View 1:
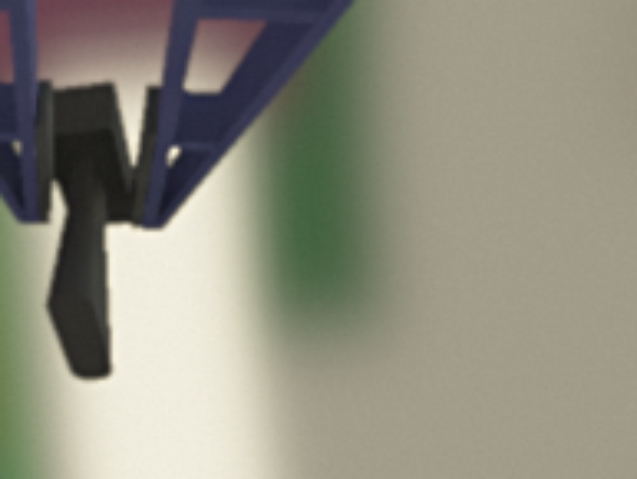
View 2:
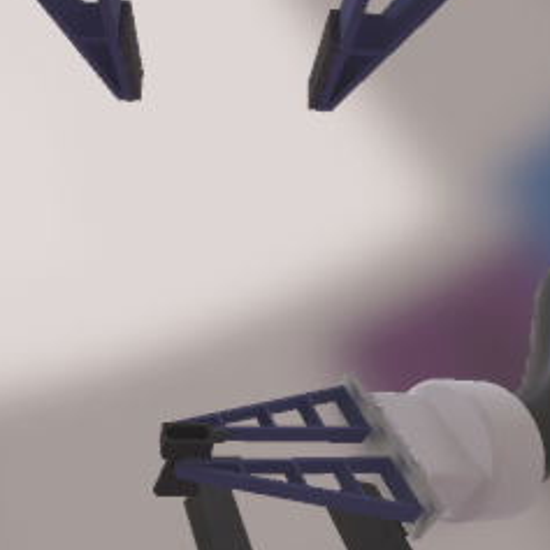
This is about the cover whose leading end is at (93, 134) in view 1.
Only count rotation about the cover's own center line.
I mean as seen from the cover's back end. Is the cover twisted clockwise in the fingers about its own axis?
No
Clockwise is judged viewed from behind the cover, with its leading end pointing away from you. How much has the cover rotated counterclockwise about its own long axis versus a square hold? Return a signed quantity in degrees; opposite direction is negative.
13.0
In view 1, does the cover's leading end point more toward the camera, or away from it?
Away
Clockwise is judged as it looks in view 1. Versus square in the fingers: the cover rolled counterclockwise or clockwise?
Counterclockwise
